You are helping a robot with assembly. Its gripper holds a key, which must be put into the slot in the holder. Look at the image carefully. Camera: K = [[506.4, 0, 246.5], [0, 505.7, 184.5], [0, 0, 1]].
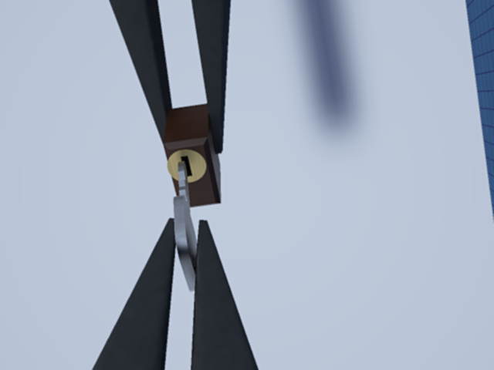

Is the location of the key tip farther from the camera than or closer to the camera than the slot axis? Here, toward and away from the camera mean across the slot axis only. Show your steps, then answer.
Tip at (182, 164), slot at (186, 166)
Gap along the axis ≈ 1.6 mm
Pushed straight in, it lands at (182, 161)
Its miss has a component of 4.1 px closer to the camera
Scale that way ≈ 2.32 px/mm
Offset = 4.1 / 2.32 = 1.8 mm
Final answer: closer
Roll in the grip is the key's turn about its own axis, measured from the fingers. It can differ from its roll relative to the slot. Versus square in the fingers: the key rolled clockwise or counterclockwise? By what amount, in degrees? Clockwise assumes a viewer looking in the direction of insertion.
counterclockwise, 14 degrees
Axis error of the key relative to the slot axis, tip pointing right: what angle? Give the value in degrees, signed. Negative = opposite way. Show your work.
Tip at (182, 164)
50 mm back along its center line: (189, 273)
If it were straight, that would be at (172, 258)
The difference has a component of 18.4 px right
At about 3.55 px/mm, that's 18.4 / 3.55 = 5.2 mm
Its back end leans asin(5.2 / 50) = 6° that way, so its tip points left
Final answer: -6
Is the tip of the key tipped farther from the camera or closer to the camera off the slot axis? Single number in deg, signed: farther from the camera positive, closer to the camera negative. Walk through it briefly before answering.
Tip at (182, 164)
50 mm back along its center line: (189, 273)
If it were straight, that would be at (172, 258)
The difference has a component of 15.2 px farther from the camera
At about 2.6 px/mm, that's 15.2 / 2.6 = 5.8 mm
Its back end leans asin(5.8 / 50) = 7° that way, so its tip points closer to the camera
Final answer: -7
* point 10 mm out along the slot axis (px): (185, 181)
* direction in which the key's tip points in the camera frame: [-0.14, -0.66, 0.74]
